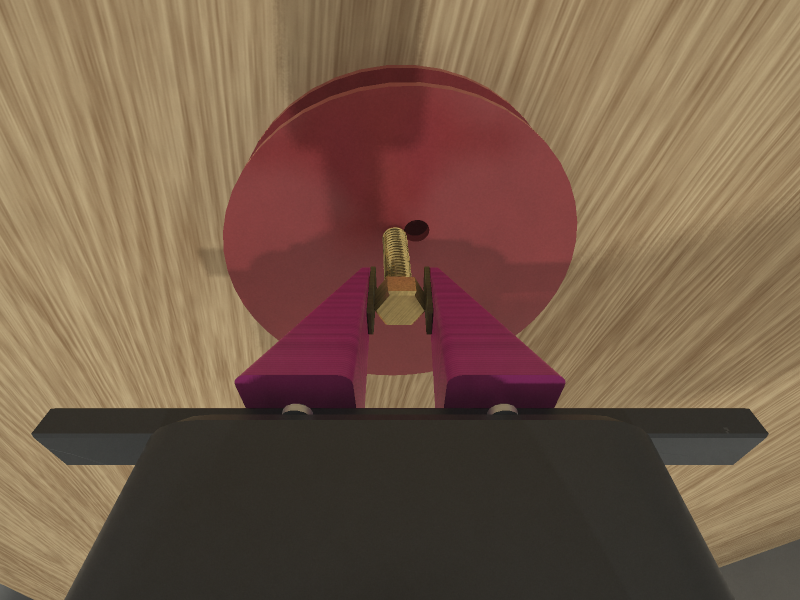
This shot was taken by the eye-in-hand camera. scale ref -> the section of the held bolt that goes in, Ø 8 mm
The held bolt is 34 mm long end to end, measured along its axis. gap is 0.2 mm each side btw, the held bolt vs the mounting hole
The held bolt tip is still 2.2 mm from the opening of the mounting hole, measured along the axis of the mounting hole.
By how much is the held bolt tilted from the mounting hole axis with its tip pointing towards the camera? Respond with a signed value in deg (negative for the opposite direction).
1

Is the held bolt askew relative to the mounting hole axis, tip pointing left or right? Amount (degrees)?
0°
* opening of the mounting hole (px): (416, 231)
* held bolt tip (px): (394, 236)
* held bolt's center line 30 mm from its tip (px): (399, 300)
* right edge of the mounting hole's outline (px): (429, 229)
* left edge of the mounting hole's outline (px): (403, 232)
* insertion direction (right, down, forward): [-0.06, -0.68, 0.73]
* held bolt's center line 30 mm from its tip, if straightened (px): (400, 299)
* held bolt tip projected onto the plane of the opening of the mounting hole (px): (394, 233)
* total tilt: 1°
